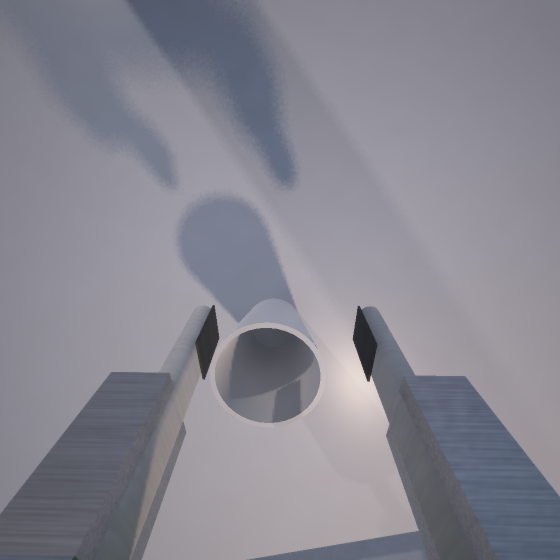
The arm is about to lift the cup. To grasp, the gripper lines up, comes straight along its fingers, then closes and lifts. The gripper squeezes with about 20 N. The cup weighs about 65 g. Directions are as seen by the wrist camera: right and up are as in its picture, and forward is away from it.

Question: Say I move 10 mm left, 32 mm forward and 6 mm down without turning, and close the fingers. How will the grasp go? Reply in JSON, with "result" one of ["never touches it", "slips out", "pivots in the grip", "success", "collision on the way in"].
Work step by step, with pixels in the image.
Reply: Open fingertips: (213, 323) and (326, 324)
Their height above the table: 76 mm
Way in: clear.
The fingers overlap it by 20 mm from their tips.
Width at the pads: 68 mm
Once gripped, the pads press on it about 20° from head-on.
Weight: about 65 g
Center of mass: (271, 343)
The pads can hold that.
Answer: {"result": "success"}

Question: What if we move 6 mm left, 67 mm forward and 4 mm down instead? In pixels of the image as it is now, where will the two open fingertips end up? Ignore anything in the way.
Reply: (229, 313) and (324, 313)
